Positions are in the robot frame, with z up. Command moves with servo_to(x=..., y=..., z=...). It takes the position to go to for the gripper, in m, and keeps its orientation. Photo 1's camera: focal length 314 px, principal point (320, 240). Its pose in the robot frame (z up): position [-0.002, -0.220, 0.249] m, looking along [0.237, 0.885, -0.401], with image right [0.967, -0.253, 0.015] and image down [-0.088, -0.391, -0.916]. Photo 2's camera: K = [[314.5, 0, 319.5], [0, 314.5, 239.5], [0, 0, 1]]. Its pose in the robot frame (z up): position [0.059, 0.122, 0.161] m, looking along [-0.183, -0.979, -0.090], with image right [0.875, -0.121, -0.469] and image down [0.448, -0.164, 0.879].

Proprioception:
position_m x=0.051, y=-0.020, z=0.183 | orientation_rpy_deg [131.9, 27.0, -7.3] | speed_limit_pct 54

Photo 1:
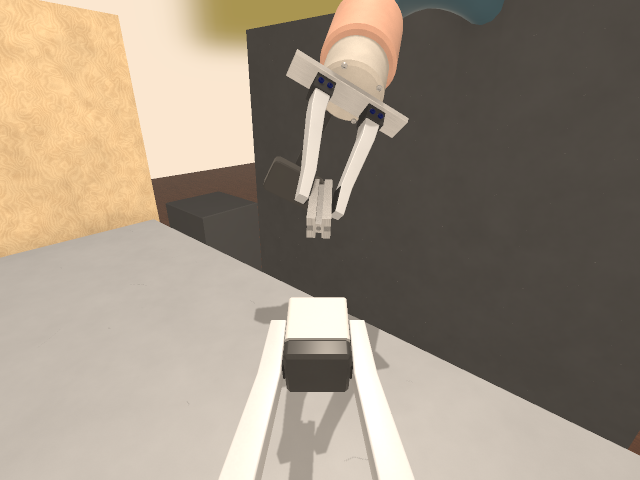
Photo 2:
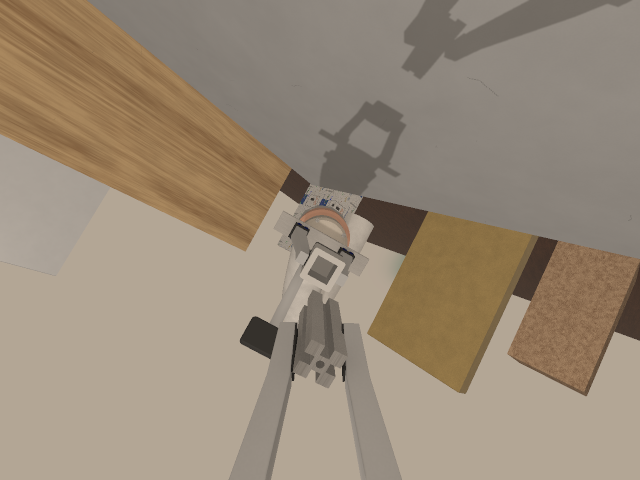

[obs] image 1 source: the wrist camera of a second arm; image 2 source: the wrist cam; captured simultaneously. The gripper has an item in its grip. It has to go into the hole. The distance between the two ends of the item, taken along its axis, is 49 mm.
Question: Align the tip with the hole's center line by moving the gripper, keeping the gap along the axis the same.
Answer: servo_to(x=0.051, y=-0.019, z=0.179)
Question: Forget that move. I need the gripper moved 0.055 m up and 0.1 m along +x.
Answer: servo_to(x=0.151, y=-0.020, z=0.238)
